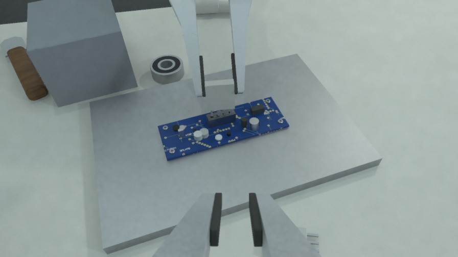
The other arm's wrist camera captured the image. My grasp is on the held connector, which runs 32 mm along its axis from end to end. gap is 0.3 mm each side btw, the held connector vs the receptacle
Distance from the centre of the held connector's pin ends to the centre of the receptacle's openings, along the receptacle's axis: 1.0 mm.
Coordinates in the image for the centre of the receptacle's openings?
[221, 114]
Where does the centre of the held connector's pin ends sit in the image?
[221, 114]
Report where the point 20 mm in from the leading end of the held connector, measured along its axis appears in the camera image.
[220, 95]
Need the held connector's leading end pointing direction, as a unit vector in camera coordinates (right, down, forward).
[0.04, 0.70, 0.71]
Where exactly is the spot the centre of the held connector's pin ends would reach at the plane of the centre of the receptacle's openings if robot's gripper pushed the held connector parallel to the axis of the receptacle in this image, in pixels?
[221, 115]
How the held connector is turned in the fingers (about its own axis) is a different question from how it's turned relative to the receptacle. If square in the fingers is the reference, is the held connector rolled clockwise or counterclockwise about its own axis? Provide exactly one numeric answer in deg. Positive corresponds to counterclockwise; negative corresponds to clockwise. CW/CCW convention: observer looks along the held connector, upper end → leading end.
0
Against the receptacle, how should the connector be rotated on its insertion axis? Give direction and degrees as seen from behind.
Anticlockwise 14°
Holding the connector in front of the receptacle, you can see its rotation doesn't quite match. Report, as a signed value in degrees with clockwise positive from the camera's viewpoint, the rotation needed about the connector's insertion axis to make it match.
-14 degrees
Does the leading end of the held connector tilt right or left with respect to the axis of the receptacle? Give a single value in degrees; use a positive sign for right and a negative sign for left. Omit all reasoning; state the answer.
1
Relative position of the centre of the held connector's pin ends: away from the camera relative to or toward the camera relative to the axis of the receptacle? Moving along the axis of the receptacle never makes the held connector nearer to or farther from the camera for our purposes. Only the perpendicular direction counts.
Toward
